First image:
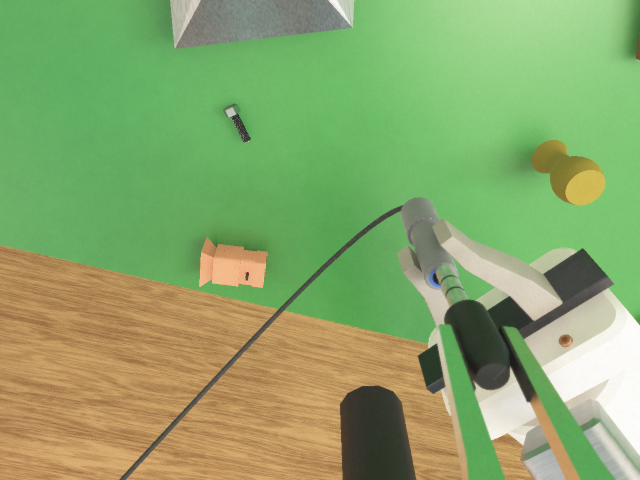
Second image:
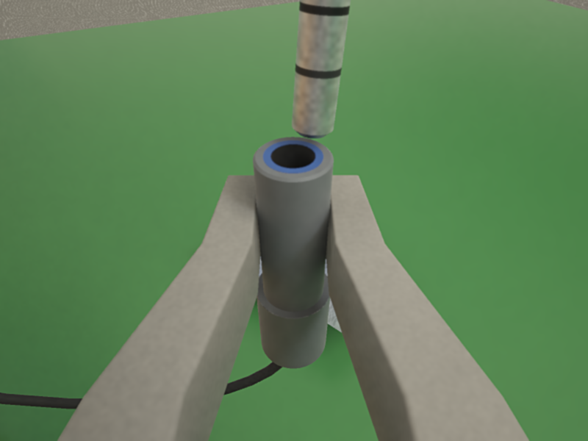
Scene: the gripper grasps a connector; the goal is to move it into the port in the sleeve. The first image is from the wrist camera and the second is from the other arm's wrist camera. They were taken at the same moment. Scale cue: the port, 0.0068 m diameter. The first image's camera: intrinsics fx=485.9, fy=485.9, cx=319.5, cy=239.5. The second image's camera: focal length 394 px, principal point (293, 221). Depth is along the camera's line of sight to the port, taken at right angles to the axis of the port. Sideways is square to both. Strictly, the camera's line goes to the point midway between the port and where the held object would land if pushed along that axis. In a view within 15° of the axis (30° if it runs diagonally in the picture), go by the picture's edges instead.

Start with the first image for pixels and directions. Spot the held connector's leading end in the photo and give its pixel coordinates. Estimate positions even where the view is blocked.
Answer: (444, 270)

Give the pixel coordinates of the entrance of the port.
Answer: (441, 277)

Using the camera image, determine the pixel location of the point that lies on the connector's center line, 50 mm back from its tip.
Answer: (485, 361)

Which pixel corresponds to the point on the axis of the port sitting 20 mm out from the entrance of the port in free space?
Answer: (455, 312)

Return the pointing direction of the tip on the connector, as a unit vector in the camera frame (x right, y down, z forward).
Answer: [0.02, -0.41, 0.91]

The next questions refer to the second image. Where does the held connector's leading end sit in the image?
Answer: (311, 132)

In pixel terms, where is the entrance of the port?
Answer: (293, 156)

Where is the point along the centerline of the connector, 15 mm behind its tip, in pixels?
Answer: (322, 24)

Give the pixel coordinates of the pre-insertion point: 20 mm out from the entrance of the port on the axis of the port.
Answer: (292, 9)

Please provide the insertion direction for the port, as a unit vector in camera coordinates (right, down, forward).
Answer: [0.00, 0.74, 0.67]

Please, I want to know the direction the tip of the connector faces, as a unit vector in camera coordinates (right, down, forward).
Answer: [-0.06, 0.80, 0.59]

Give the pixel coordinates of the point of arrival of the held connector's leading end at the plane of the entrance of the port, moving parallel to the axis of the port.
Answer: (311, 144)

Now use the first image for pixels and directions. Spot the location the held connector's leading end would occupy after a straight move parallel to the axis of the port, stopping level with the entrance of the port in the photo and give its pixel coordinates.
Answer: (442, 267)

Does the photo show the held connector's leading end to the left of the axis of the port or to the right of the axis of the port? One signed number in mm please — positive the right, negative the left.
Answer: 2

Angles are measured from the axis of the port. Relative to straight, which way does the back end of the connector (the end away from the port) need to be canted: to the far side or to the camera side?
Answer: Far side

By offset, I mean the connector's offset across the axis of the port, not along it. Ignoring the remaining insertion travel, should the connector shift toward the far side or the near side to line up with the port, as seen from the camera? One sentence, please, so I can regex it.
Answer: It should shift toward the far side.

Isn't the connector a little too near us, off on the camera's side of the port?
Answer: Yes
